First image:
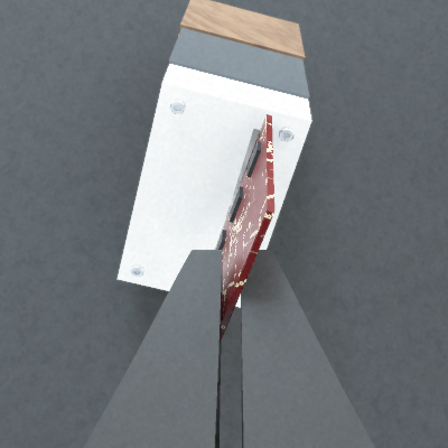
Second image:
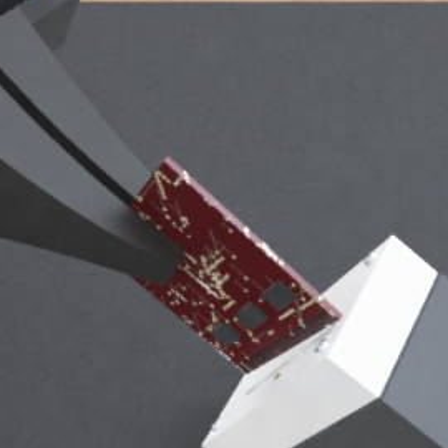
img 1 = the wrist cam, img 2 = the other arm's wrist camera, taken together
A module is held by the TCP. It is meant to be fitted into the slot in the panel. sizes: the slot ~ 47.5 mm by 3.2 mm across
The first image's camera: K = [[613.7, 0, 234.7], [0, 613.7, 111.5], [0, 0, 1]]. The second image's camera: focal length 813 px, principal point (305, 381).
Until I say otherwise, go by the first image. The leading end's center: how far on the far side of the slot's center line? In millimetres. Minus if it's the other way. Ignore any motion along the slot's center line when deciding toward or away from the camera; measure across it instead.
-6
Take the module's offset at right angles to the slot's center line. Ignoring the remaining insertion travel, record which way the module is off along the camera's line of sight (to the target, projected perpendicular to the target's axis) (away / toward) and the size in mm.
Toward, 6 mm
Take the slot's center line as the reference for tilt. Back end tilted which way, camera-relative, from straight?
Toward the camera.
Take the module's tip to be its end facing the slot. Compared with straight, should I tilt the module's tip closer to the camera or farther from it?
Closer to the camera.
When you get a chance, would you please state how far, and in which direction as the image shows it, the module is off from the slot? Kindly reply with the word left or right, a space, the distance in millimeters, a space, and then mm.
right 1 mm
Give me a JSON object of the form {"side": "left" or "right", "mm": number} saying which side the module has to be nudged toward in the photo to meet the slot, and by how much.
{"side": "left", "mm": 1}
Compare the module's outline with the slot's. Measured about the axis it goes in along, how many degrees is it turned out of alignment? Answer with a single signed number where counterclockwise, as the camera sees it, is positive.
-4 degrees
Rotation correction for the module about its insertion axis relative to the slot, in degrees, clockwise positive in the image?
-4
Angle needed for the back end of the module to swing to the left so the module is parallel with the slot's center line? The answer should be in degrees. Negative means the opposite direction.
-1
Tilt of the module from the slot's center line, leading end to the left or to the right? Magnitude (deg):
1 degree right
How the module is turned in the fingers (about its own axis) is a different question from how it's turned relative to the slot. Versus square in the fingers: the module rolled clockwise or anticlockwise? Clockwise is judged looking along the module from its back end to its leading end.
clockwise
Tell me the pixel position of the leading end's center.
(241, 185)
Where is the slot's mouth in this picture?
(237, 200)
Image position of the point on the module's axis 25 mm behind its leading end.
(237, 234)
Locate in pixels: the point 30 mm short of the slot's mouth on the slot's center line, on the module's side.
(233, 267)
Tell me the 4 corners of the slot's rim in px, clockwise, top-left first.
(253, 128), (265, 131), (222, 265), (212, 262)
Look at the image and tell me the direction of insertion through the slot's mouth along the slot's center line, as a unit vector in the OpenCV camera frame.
[0.04, -0.42, 0.91]
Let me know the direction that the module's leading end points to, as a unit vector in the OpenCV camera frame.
[0.04, -0.36, 0.93]
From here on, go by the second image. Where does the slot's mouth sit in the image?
(285, 364)
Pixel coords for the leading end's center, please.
(290, 348)
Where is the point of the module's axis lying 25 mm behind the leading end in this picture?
(213, 280)
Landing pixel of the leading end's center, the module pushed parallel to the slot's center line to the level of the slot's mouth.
(298, 353)
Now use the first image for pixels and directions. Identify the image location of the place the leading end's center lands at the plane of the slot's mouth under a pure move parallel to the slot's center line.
(241, 181)
